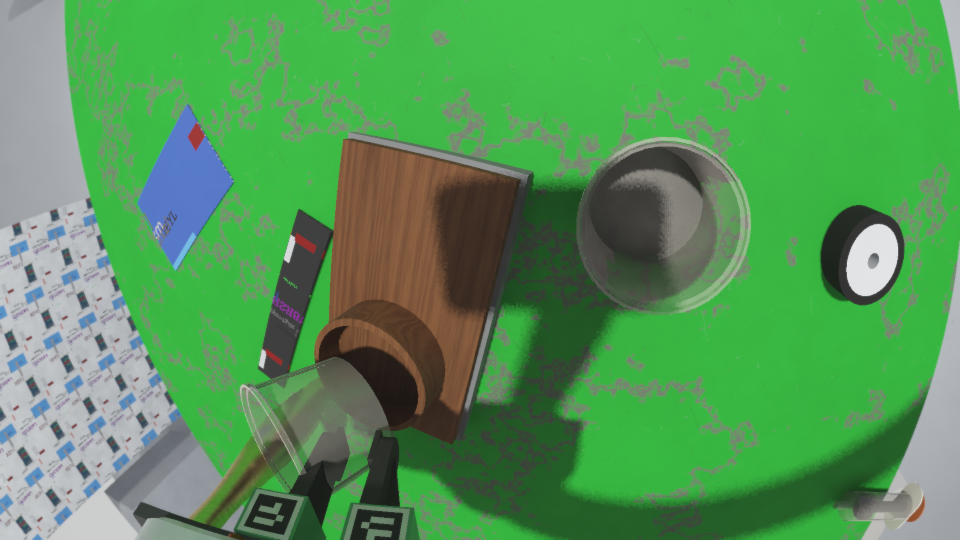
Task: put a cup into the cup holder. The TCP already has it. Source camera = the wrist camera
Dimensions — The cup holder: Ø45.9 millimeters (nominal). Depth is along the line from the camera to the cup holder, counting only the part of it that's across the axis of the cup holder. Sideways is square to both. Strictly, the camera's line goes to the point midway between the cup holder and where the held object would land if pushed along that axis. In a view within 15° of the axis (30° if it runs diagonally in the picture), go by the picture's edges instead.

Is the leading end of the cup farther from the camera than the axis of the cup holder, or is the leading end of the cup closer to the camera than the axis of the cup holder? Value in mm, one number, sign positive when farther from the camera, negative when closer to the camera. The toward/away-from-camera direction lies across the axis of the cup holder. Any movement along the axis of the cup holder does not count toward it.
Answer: 6.6
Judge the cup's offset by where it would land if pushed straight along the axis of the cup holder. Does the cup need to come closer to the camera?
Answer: Yes.
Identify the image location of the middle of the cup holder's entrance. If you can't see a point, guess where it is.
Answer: (365, 379)
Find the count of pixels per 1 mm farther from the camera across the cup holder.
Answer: 1.7
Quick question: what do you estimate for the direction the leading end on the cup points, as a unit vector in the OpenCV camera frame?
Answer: [0.64, -0.24, 0.73]
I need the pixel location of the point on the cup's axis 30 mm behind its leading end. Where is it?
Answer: (288, 443)
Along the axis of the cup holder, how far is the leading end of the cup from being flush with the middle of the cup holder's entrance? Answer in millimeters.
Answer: 9.2 mm
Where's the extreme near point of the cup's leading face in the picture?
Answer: (371, 388)
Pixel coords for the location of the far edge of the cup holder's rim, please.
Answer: (341, 404)
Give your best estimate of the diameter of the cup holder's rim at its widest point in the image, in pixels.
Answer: 119 px
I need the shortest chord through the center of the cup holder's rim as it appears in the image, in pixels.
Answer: 77 px
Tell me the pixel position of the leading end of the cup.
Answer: (355, 409)
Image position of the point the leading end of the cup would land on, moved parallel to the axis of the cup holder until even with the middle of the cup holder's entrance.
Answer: (367, 396)
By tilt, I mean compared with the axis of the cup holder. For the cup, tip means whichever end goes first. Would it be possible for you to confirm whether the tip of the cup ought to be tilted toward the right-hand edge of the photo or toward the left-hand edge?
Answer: It ought to be tilted toward the left-hand edge.
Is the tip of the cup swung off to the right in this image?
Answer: Yes.
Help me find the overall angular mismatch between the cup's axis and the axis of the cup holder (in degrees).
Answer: 21°
